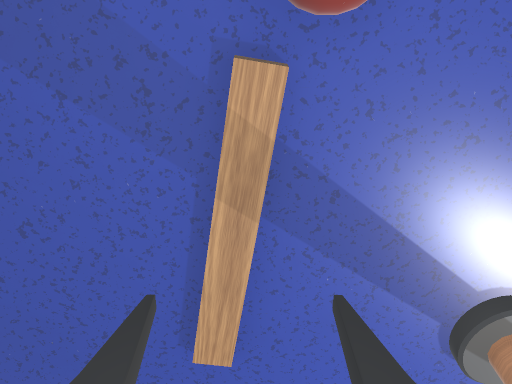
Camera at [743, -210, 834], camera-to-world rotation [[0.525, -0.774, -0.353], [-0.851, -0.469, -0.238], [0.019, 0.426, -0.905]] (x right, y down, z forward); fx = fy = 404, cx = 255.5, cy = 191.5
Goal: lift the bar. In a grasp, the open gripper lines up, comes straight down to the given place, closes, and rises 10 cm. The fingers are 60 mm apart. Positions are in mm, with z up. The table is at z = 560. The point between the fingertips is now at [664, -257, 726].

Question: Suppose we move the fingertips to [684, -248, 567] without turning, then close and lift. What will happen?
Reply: It's held firmly, and lifts cleanly.

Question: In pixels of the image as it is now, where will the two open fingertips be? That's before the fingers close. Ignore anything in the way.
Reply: [205, 118] and [294, 119]

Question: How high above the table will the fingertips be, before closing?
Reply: 7 mm

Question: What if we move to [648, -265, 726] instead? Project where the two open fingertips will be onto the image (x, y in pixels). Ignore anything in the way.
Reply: [157, 341] and [324, 341]

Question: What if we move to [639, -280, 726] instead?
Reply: [182, 373] and [342, 372]
